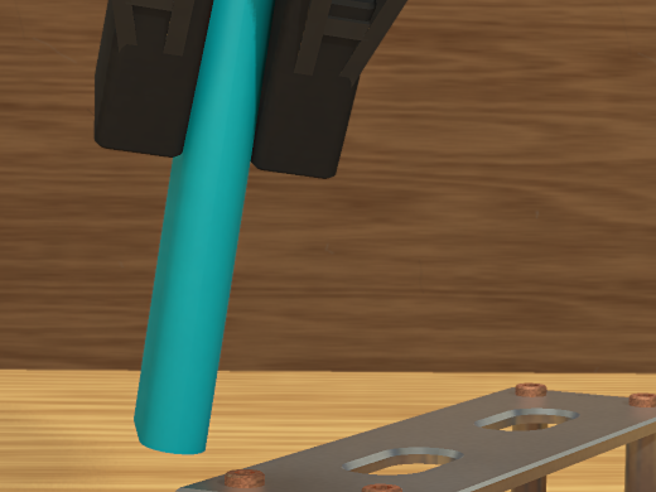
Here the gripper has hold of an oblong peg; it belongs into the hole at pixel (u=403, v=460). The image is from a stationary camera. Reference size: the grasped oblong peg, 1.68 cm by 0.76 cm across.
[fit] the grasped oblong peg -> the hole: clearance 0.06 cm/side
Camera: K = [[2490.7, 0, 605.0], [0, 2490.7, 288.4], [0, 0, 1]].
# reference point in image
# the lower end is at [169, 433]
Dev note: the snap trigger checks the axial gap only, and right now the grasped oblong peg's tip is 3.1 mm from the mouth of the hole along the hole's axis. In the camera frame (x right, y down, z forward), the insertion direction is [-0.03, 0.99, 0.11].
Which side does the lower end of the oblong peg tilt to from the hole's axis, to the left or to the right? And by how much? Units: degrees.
8° left

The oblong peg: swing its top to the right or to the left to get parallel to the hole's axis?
Left

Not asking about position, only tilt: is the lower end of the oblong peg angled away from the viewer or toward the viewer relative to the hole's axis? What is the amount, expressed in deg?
5° away

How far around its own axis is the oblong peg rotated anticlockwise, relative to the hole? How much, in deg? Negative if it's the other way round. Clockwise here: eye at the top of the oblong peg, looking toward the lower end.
38

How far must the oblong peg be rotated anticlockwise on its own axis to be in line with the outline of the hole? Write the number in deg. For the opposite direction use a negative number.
-38

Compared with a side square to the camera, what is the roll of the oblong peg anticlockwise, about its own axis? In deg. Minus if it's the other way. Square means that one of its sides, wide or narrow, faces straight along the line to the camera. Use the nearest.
7

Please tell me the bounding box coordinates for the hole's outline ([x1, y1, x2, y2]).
[347, 448, 458, 473]

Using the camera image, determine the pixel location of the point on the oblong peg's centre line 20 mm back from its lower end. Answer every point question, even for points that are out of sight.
[194, 266]

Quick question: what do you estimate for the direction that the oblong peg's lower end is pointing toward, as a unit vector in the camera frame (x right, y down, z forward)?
[-0.18, 0.97, 0.17]

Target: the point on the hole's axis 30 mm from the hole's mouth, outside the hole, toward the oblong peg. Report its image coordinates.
[408, 205]

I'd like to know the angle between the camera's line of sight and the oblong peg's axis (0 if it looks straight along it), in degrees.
75

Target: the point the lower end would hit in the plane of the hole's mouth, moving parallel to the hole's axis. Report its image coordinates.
[168, 460]

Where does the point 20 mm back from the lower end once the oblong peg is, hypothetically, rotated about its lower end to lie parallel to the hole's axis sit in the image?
[170, 262]
